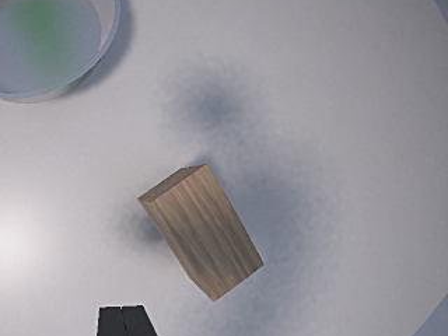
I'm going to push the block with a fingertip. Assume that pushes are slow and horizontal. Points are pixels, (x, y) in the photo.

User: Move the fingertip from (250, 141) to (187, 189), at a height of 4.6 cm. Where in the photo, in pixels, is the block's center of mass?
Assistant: (196, 228)

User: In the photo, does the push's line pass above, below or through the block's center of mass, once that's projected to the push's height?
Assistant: Above it

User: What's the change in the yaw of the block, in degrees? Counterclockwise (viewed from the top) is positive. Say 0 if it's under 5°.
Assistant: 28
